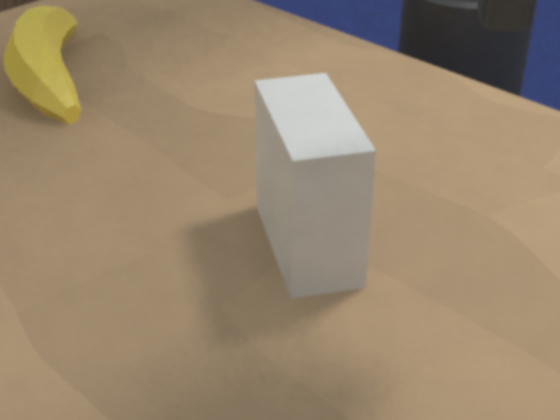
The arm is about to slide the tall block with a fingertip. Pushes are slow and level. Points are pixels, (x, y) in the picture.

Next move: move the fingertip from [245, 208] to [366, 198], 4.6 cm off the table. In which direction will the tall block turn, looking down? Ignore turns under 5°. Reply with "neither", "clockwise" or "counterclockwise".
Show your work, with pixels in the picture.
In the picture, it goes mostly right.
The center of mass is at [309, 182]. Projected to the push's height, it's at [309, 154].
The push's line passes below the center of mass.
Pushing right, below the center of mass, turns it counterclockwise.
Answer: counterclockwise
